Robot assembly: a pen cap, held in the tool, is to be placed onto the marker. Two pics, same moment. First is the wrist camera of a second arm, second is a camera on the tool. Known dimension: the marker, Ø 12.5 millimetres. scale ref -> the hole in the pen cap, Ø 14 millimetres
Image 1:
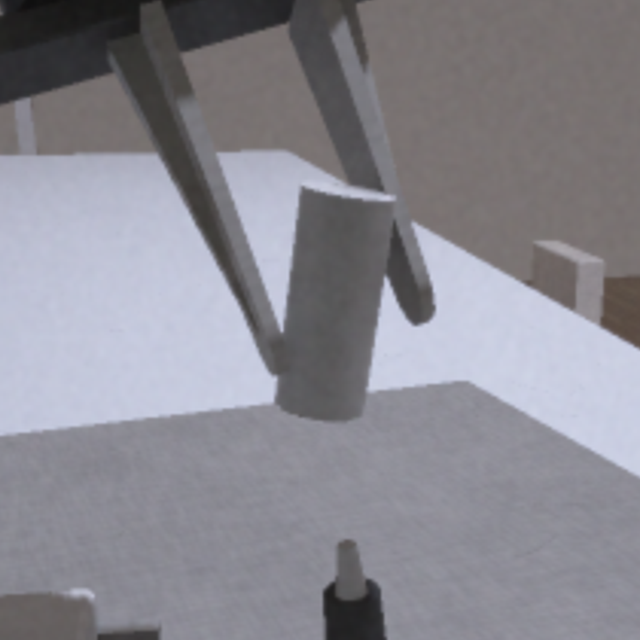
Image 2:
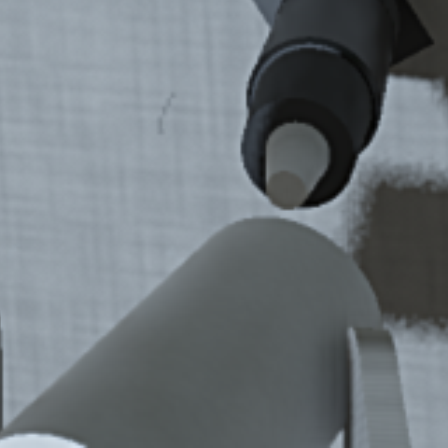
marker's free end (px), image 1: [347, 544]
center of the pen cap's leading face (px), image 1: [319, 407]
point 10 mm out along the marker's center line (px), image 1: [342, 497]
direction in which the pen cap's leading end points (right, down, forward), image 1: [-0.15, 0.92, 0.36]
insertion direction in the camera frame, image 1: [0.06, 0.90, 0.44]
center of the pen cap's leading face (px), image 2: [283, 318]
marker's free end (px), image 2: [285, 190]
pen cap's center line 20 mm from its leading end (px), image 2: [182, 434]
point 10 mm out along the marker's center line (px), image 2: [273, 231]
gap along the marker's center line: 29.0 mm
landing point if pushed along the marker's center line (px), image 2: [318, 185]
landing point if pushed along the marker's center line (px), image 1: [333, 549]

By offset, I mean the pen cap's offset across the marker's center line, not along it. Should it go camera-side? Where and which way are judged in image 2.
No.

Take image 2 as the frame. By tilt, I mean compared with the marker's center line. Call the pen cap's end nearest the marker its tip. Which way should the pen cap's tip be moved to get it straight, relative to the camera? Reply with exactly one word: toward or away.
away

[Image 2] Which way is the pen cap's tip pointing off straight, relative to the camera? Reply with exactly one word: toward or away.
toward

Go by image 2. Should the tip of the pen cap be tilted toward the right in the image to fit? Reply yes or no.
no

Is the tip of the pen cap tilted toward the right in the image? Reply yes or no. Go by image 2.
yes

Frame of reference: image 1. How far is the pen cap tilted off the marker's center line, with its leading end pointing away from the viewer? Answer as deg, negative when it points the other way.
-4

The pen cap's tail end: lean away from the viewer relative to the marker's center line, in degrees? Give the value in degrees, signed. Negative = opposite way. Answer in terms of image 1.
+4
